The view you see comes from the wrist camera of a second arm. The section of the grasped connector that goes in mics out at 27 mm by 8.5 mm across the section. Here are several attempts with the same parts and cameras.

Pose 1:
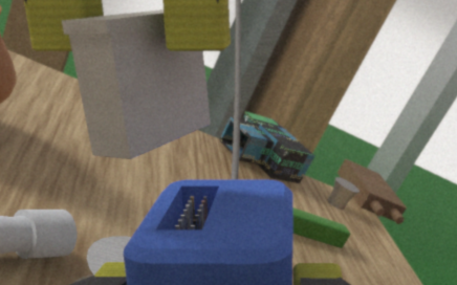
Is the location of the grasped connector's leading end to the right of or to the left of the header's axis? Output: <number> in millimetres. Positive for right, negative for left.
-6
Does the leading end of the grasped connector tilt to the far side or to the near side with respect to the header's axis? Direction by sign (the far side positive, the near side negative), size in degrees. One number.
1
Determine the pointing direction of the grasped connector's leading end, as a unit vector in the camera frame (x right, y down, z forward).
[0.04, 0.89, 0.45]

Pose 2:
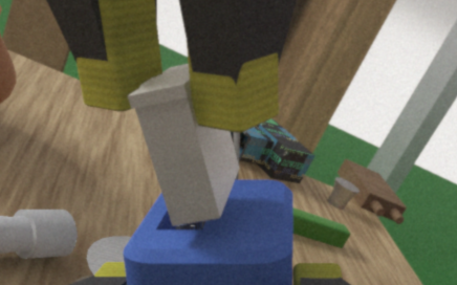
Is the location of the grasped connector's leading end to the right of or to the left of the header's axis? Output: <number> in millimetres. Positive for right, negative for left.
4
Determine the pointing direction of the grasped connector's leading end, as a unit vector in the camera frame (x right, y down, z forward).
[0.20, 0.87, 0.44]

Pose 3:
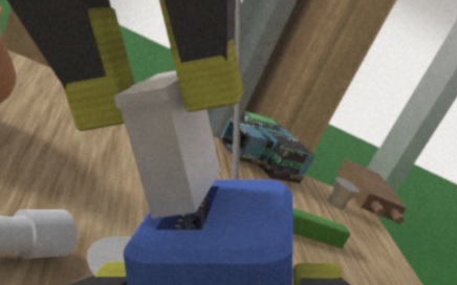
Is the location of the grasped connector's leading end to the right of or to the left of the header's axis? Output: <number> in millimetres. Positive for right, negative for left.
0
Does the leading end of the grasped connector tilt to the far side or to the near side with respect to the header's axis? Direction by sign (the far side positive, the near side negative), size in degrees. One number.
-2
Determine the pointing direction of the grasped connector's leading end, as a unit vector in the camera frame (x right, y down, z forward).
[0.17, 0.89, 0.42]
